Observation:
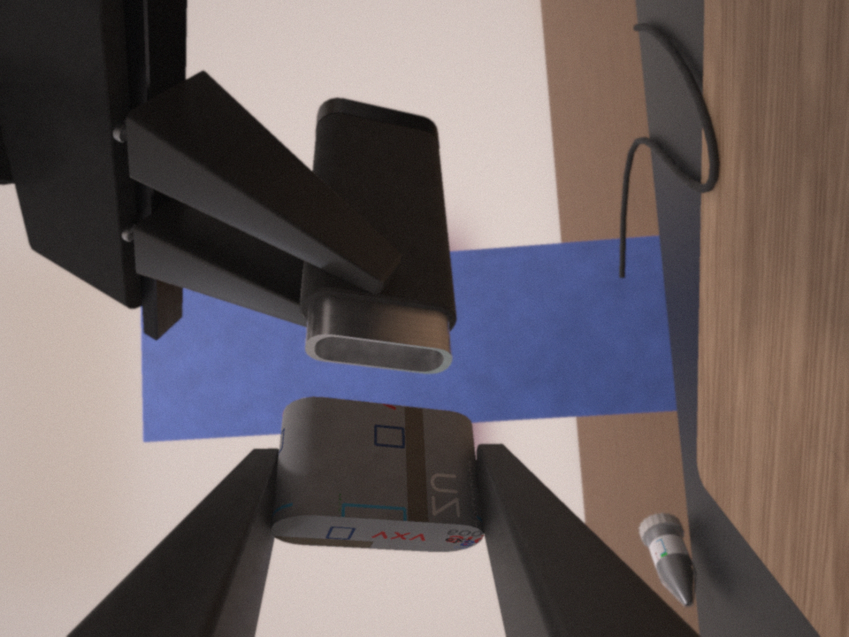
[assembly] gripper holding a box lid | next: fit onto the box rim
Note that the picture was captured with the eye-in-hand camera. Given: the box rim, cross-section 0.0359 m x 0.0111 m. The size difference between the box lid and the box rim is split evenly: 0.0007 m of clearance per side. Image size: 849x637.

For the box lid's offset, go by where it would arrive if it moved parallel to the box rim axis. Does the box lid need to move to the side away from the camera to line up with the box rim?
Yes
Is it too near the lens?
Yes
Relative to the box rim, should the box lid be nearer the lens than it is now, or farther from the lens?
Farther
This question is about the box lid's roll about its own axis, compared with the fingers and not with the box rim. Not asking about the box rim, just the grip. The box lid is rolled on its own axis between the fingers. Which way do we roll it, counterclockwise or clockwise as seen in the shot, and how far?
Counterclockwise, 13.3°
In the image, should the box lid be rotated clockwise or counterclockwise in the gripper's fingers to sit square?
counterclockwise
